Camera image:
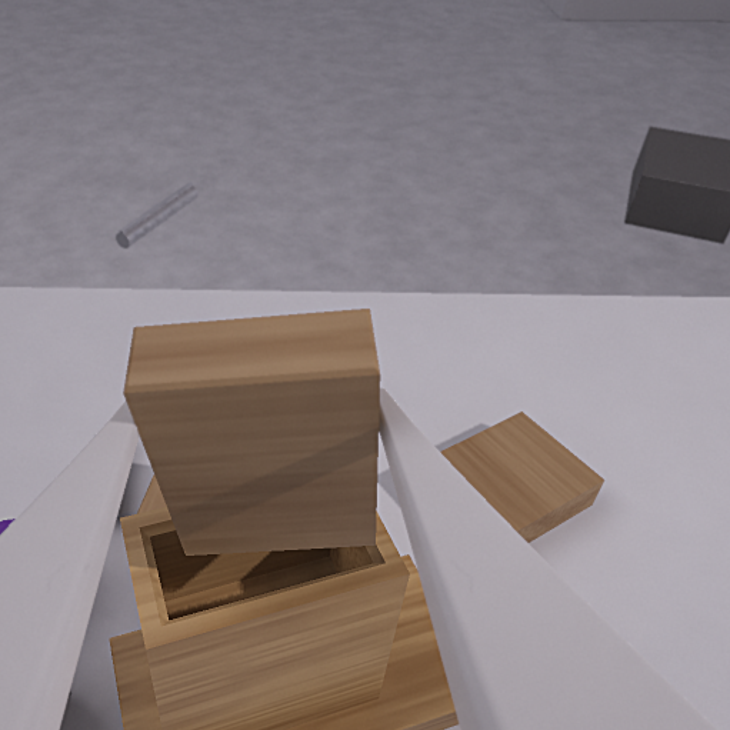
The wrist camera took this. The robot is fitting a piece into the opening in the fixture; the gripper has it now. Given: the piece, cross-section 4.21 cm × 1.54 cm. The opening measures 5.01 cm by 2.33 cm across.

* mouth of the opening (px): (259, 545)
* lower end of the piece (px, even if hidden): (279, 521)
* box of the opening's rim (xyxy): [148, 484, 374, 616]
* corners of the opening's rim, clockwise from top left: (148, 531), (337, 484), (374, 558), (168, 616)
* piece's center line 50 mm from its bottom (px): (255, 380)
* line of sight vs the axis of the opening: 34 deg
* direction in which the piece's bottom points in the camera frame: [0.10, 0.67, 0.73]
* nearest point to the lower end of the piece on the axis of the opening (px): (260, 514)
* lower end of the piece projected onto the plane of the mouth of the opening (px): (278, 552)
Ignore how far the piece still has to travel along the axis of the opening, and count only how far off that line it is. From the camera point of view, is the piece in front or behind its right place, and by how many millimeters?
In front, 2.0 mm
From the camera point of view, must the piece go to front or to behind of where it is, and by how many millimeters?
To behind, 2.0 mm
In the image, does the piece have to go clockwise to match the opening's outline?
No.
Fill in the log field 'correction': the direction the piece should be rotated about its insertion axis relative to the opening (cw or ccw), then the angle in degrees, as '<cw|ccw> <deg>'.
ccw 17
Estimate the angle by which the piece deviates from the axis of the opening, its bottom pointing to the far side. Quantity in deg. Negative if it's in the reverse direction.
+7
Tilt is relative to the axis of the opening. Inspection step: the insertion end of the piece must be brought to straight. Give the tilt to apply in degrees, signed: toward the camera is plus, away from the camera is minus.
7°
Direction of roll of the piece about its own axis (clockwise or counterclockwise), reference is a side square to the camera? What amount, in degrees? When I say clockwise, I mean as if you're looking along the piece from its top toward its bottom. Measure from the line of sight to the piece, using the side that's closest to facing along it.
clockwise, 7 deg
